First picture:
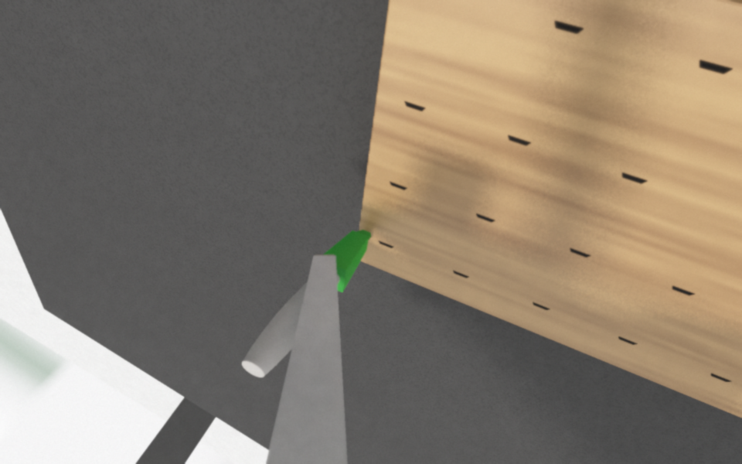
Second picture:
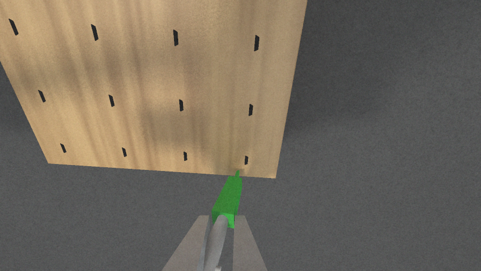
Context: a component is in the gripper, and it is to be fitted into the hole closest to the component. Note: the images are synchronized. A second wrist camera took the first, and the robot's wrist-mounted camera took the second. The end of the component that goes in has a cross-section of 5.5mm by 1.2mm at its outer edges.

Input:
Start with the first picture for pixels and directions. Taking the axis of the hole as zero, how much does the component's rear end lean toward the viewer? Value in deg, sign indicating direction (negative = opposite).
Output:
10.4
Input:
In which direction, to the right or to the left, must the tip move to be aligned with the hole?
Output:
Right
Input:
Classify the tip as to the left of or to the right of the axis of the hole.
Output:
Left
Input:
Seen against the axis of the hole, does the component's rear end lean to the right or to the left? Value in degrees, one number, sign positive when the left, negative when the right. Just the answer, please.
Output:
5.0
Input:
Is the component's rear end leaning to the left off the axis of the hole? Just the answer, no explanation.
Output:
Yes
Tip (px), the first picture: x=366, y=231
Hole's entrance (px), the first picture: x=385, y=244
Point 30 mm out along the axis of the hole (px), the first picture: x=348, y=312
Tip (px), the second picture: x=238, y=172
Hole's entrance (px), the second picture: x=246, y=160
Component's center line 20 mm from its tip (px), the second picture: x=227, y=207
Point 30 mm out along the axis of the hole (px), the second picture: x=244, y=216
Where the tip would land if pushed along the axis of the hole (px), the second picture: x=238, y=171
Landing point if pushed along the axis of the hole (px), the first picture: x=367, y=231
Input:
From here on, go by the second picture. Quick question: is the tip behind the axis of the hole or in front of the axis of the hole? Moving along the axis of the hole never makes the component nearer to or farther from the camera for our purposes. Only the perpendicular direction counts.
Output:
Behind
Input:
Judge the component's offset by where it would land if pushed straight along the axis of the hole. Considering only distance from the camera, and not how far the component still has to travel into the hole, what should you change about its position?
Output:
Move it closer to the camera
